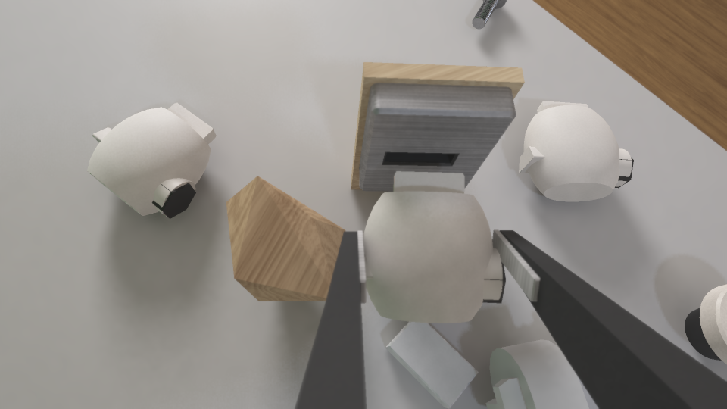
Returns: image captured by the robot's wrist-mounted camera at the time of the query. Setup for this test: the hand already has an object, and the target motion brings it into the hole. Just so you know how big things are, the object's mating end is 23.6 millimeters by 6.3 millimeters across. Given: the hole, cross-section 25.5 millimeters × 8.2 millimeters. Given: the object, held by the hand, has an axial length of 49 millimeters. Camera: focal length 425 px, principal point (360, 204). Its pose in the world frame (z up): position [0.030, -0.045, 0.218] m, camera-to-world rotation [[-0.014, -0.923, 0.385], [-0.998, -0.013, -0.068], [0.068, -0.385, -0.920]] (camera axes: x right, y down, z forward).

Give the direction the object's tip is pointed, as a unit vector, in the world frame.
[0.95, -0.03, 0.32]
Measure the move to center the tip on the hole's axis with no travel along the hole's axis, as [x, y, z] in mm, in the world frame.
[0.0, 0.7, -8.1]
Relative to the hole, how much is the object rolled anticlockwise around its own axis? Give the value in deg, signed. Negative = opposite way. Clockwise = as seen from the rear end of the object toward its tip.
+5.9
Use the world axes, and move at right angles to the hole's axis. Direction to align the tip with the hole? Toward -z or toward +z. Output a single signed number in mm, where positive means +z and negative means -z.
-8.1
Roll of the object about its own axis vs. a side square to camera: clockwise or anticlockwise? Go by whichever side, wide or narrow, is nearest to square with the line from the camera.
clockwise
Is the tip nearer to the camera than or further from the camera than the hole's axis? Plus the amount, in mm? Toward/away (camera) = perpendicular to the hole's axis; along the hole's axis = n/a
7.7 mm nearer
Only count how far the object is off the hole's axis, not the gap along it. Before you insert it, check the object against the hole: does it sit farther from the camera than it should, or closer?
Closer
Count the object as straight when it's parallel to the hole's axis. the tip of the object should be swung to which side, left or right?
left
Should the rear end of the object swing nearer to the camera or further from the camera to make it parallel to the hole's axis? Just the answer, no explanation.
nearer
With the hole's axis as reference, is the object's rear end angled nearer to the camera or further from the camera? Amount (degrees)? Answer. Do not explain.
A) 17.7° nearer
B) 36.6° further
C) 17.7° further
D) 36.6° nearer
C
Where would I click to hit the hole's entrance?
(419, 159)
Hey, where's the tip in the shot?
(428, 173)
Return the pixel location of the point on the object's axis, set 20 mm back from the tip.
(427, 231)
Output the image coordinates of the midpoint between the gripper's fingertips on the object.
(427, 239)
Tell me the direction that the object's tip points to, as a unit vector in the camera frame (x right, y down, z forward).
[0.03, -1.00, 0.07]
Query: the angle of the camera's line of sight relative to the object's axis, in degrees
81.4
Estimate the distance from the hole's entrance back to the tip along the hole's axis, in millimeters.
9.9
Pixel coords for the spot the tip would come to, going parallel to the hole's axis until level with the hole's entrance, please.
(426, 148)
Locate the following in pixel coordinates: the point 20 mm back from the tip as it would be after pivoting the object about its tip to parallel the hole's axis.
(433, 228)
